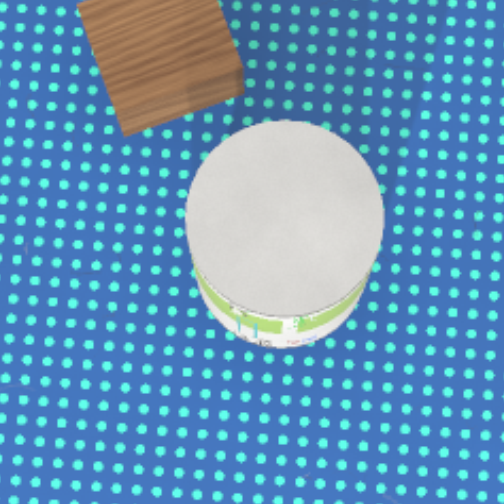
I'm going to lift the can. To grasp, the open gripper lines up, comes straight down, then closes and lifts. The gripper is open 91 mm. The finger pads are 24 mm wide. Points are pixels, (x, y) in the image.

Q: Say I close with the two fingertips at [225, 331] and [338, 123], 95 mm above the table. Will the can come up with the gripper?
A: Yes.
